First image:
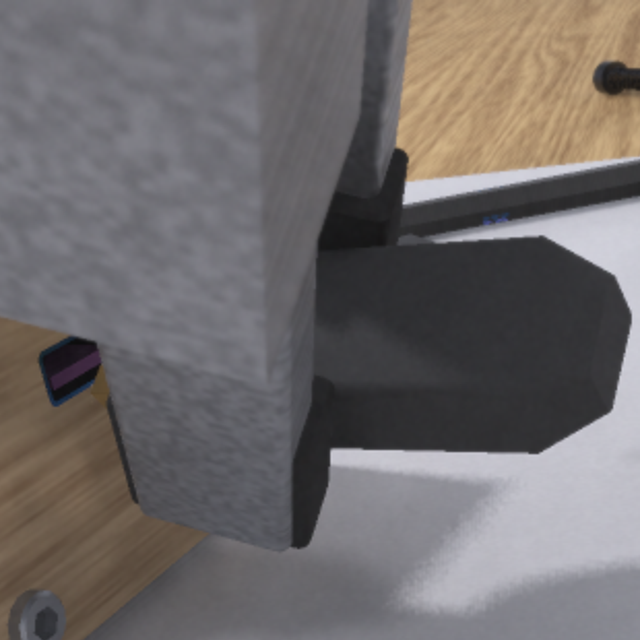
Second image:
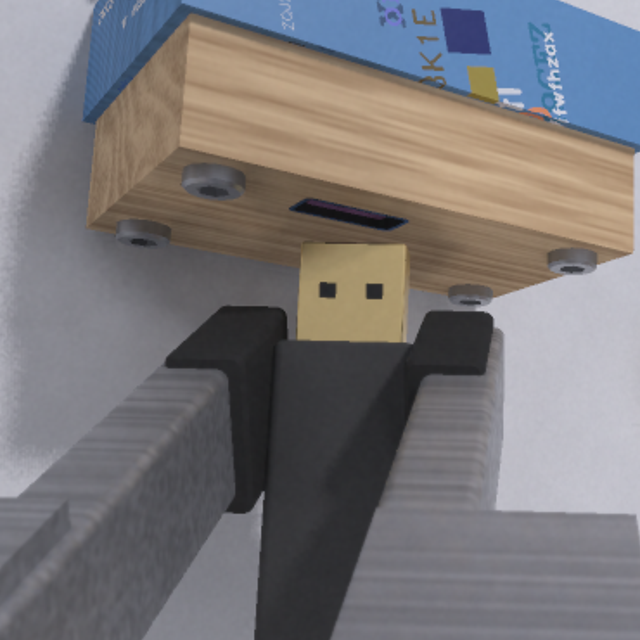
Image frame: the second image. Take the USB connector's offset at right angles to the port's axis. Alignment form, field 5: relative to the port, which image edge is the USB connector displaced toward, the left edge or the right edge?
Right edge
